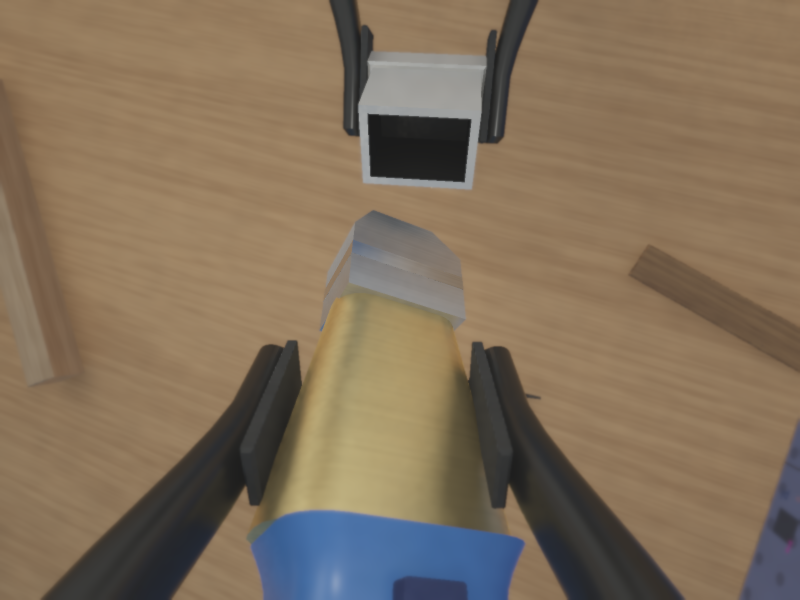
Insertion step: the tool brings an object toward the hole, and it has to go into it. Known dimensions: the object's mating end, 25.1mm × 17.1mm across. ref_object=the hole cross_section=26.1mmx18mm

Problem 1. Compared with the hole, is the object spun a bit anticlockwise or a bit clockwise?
clockwise

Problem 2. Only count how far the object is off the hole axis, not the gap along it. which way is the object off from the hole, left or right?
left

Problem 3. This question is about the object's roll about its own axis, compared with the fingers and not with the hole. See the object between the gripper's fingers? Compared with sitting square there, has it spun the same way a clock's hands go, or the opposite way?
It has spun the same way as a clock's hands, by 26°.

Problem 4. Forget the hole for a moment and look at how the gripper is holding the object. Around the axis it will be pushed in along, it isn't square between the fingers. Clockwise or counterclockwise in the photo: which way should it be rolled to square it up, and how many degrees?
counterclockwise, 26 degrees

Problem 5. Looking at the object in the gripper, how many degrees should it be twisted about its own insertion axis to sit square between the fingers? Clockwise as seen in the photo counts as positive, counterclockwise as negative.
-26°

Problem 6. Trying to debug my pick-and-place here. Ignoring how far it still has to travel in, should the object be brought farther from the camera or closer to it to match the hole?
Closer

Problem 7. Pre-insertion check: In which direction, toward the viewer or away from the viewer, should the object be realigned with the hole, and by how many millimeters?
Toward the viewer, 9.4 mm

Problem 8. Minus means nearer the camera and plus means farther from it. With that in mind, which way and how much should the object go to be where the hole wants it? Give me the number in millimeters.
-9.4 mm

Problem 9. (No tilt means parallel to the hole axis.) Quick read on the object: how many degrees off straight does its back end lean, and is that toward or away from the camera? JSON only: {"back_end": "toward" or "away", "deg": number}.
{"back_end": "away", "deg": 4}

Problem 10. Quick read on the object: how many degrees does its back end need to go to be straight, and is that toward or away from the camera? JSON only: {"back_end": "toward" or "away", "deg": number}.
{"back_end": "toward", "deg": 4}

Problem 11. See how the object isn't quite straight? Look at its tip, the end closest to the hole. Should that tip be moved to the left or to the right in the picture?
Right
